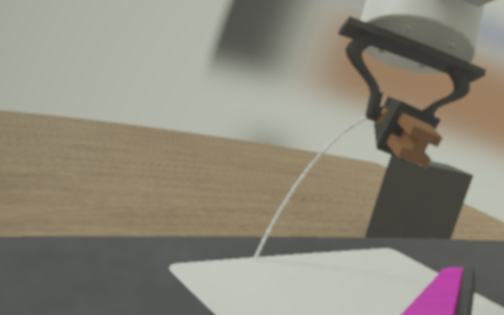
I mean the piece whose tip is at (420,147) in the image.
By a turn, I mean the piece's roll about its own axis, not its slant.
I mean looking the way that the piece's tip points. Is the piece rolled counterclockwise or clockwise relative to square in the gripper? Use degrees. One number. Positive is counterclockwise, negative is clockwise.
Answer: 6
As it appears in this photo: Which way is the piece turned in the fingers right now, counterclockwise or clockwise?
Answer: Clockwise
